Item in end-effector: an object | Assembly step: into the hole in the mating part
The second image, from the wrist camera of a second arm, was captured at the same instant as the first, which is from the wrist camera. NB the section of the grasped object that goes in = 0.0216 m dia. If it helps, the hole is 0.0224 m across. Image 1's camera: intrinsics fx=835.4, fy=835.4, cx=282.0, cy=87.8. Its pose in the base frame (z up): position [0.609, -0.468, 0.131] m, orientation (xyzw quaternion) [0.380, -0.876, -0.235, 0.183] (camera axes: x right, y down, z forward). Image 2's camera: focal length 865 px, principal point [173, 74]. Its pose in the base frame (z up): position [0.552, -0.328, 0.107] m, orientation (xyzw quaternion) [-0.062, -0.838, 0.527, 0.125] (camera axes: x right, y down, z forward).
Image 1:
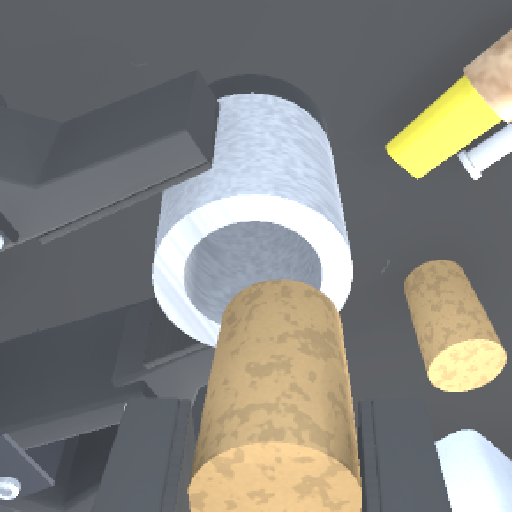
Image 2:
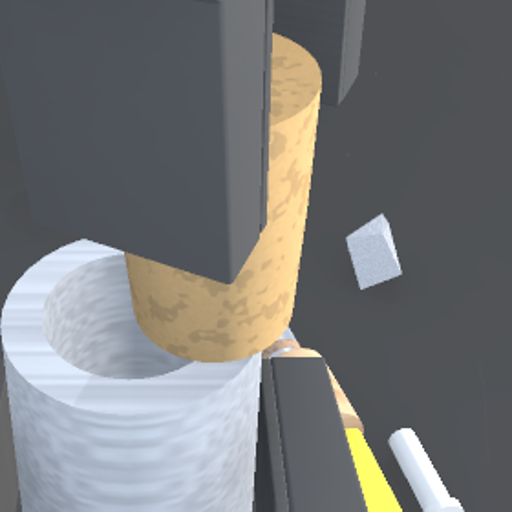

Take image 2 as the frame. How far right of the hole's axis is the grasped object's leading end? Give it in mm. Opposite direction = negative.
9.8
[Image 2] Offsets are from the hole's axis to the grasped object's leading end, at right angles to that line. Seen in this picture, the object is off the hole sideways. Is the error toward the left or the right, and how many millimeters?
Toward the right, 9.8 mm
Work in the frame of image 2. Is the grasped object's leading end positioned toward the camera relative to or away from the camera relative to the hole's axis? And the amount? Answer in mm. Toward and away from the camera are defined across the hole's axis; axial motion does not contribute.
0.1 mm toward
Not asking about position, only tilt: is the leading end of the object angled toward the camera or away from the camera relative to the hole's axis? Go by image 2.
away
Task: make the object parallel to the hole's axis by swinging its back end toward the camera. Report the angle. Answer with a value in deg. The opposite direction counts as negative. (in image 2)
-3.6
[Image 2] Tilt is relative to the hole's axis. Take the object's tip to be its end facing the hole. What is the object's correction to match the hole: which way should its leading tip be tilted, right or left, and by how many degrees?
Left, 1.7 degrees
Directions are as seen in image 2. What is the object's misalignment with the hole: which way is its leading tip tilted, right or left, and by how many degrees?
Right, 1.7 degrees
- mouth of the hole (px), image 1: [253, 277]
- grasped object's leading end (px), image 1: [281, 325]
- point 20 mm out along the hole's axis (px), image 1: [255, 372]
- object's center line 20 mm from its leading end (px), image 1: [277, 425]
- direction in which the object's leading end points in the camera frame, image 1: [0.02, -0.46, 0.89]
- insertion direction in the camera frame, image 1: [-0.05, -0.46, 0.89]
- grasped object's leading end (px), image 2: [212, 299]
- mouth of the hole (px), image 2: [132, 310]
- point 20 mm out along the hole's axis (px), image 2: [129, 174]
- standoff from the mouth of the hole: 1.8 mm
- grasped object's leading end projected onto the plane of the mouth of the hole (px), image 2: [212, 310]
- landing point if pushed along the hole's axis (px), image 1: [281, 318]
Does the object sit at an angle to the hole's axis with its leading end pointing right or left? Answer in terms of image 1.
right
